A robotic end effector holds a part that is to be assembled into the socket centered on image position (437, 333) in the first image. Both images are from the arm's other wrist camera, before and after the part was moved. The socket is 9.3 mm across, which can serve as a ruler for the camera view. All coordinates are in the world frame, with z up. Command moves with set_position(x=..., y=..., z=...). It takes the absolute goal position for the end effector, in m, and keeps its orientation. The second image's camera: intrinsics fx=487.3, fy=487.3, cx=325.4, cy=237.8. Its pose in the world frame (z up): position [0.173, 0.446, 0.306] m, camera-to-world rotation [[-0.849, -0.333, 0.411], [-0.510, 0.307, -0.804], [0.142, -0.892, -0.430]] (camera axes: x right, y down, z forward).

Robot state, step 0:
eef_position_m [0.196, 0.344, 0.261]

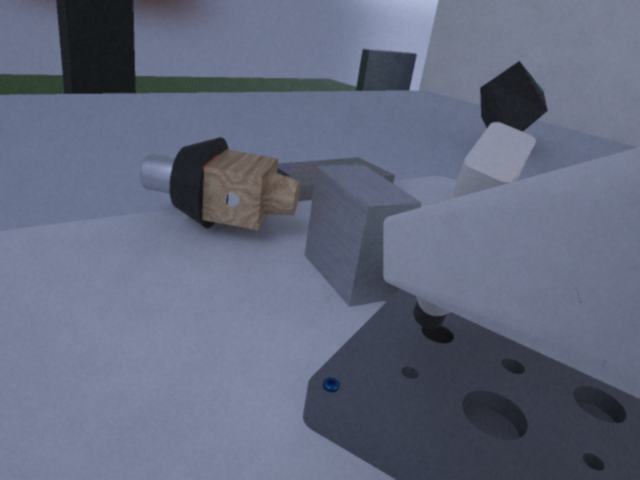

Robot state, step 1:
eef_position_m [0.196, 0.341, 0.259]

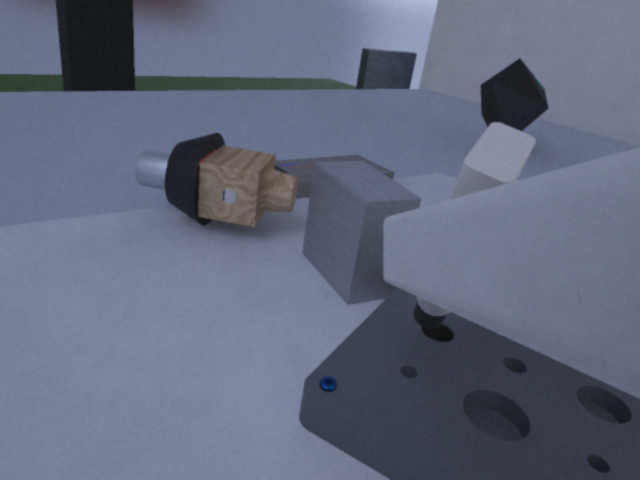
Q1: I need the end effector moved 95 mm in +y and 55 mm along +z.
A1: set_position(x=0.196, y=0.436, z=0.314)

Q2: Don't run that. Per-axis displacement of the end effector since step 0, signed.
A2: [0.000, -0.003, -0.002]

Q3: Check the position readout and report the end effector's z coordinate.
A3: 0.259
